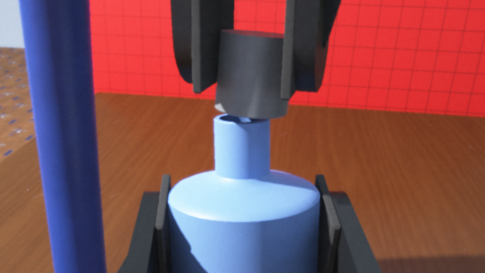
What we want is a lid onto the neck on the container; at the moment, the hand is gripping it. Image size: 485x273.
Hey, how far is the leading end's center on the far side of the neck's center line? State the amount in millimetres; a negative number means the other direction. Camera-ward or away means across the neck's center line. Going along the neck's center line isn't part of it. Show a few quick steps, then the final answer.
Leading end at (250, 110), neck at (241, 117)
Gap along the axis ≈ 2.0 mm
Pushed straight on, it lands at (250, 120)
Its miss has a component of 2.8 px to the near side
Scale that way ≈ 0.91 px/mm
Offset = 2.8 / 0.91 = 3.1 mm
So: -3.1
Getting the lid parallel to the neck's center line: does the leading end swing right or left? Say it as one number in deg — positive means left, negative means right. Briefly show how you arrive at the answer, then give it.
Leading end at (250, 110)
10 mm back along its center line: (255, 61)
If it were straight, that would be at (250, 60)
The difference has a component of 5.4 px right
At about 5.01 px/mm, that's 5.4 / 5.01 = 1.1 mm
Its tail end leans asin(1.1 / 10) = 6° that way, so its leading end points left
So: -6
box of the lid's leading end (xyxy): [214, 102, 287, 119]
